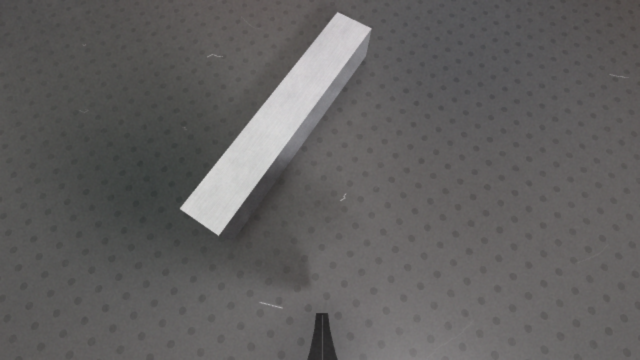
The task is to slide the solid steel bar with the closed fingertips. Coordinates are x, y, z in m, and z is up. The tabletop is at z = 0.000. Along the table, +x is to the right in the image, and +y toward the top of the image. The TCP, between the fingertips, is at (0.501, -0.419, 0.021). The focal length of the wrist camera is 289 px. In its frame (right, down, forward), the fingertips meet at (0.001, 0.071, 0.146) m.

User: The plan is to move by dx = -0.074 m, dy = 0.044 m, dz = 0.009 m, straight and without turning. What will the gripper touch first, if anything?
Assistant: Nothing

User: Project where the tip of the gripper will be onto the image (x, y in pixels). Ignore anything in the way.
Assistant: (181, 231)

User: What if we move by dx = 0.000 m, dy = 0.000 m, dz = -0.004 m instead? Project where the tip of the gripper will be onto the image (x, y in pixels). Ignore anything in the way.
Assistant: (322, 318)

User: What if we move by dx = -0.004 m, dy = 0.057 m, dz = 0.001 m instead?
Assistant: (315, 209)

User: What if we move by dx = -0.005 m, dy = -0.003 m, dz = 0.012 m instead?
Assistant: (312, 329)
